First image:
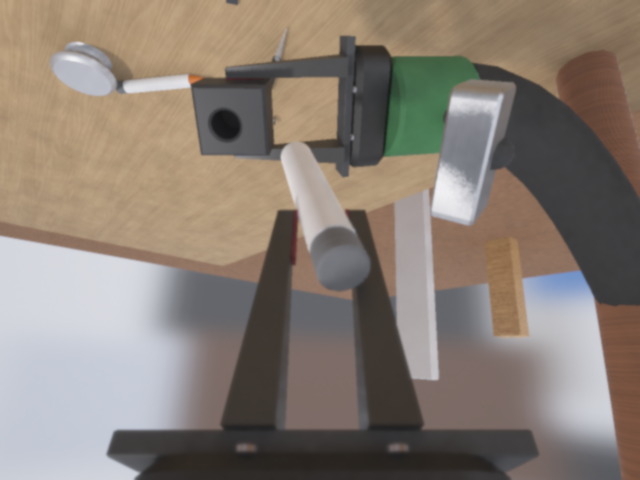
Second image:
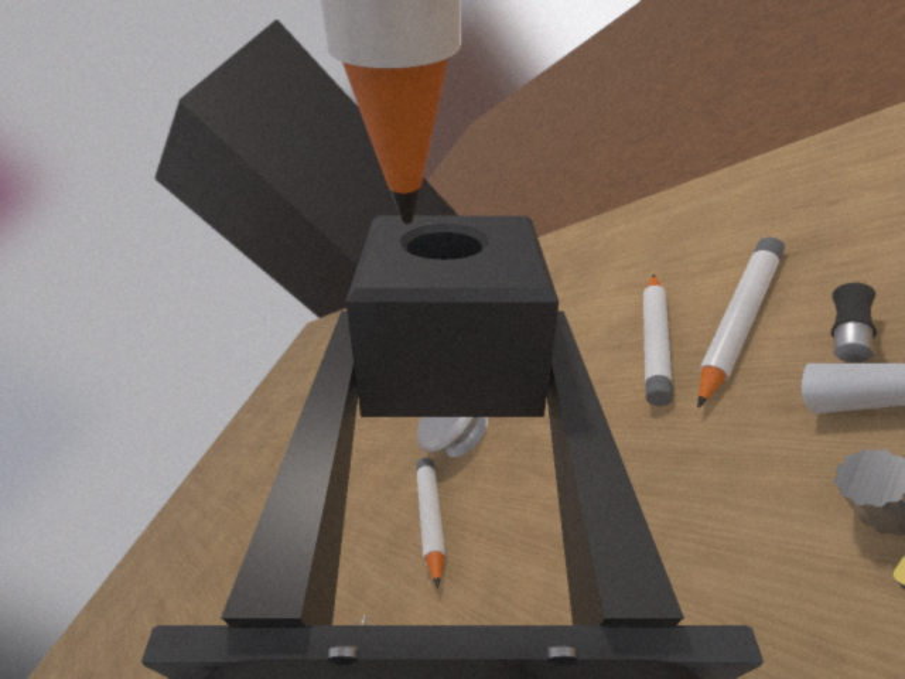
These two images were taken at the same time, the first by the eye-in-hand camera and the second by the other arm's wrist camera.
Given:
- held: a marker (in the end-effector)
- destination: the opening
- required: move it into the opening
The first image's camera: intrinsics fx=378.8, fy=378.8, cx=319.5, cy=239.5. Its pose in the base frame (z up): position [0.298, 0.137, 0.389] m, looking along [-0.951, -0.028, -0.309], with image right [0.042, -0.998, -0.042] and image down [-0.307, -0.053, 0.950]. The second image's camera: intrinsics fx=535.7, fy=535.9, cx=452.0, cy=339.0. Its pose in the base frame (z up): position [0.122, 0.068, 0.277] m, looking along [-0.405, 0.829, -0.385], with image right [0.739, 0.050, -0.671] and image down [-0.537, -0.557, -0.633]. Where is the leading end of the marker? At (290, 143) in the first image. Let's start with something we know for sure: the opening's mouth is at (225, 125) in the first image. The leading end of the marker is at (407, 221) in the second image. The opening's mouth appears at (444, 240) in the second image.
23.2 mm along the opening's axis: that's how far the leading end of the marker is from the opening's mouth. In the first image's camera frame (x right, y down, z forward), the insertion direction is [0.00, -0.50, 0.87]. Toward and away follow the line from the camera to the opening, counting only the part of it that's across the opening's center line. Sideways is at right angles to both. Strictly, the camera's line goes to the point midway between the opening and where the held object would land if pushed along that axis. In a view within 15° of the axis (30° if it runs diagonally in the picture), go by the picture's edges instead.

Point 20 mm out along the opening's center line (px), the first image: (218, 133)
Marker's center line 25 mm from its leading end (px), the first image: (296, 156)
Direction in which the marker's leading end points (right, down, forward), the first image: [-0.18, -0.49, 0.85]
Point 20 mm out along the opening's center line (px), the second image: (443, 162)
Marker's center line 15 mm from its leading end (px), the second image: (400, 131)
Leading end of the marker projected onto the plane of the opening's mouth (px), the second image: (413, 337)
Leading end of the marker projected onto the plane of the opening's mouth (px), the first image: (293, 134)
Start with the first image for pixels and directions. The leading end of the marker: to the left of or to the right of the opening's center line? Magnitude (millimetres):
41.1 mm right
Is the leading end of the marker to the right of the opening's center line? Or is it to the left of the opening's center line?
Right
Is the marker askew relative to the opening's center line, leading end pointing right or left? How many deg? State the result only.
9 degrees left
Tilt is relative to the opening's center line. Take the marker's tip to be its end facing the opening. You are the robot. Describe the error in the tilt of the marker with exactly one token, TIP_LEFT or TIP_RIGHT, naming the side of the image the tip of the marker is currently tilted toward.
TIP_LEFT
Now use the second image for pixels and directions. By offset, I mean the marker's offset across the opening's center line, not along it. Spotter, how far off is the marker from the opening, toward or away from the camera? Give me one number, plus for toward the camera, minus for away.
+45.2 mm
